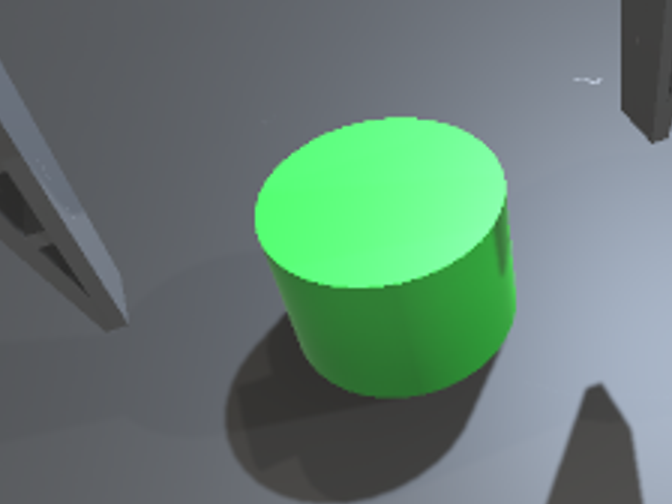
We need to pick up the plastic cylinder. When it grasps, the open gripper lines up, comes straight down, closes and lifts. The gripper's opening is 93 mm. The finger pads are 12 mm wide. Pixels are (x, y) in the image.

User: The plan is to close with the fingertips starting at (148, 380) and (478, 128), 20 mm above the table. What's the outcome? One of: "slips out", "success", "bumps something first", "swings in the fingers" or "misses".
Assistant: success
